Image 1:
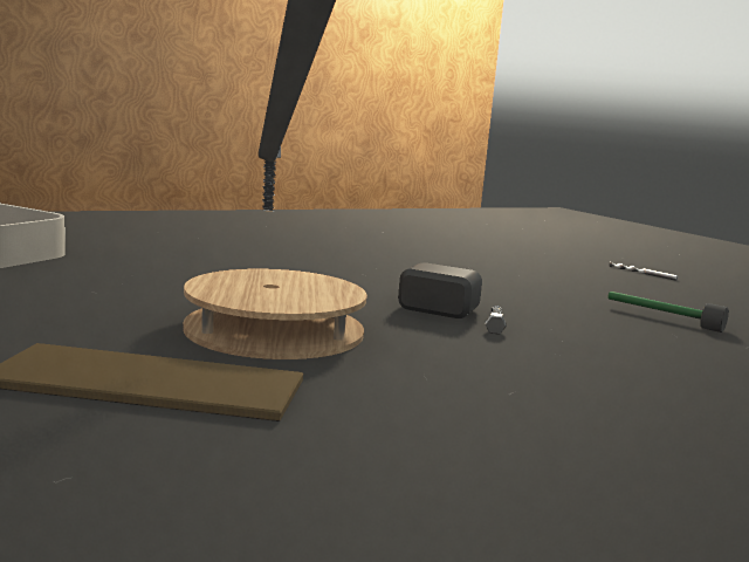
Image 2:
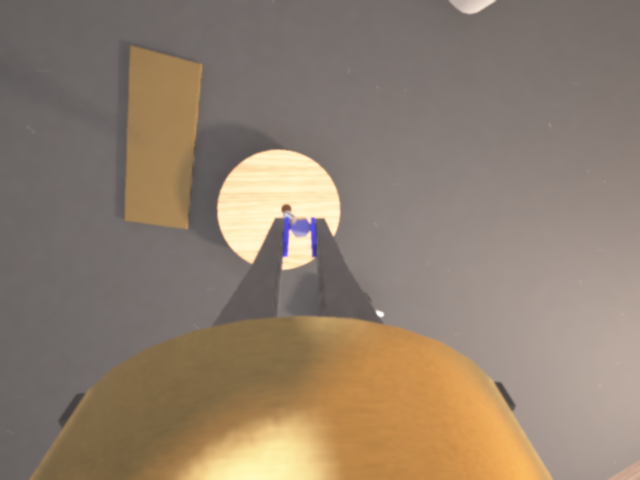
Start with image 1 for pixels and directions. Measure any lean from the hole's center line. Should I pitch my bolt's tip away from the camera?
Yes.

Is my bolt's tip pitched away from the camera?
No.

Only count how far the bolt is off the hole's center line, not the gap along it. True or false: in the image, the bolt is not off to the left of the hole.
False

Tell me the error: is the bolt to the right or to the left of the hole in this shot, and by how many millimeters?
To the left, 3 millimeters

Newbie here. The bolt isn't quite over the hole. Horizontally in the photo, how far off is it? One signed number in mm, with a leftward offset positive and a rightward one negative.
+3 mm

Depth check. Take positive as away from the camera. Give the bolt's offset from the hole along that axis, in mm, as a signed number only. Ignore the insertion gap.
-2
